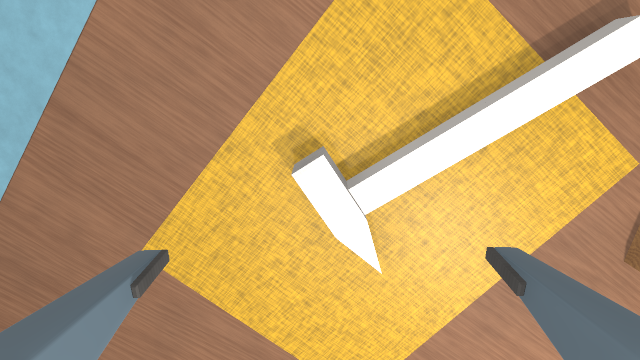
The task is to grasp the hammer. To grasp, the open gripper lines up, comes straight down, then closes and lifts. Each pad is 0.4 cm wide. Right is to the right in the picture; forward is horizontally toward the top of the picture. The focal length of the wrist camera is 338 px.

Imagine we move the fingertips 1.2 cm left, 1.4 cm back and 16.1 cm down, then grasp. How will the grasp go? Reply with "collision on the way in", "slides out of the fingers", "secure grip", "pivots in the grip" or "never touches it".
collision on the way in
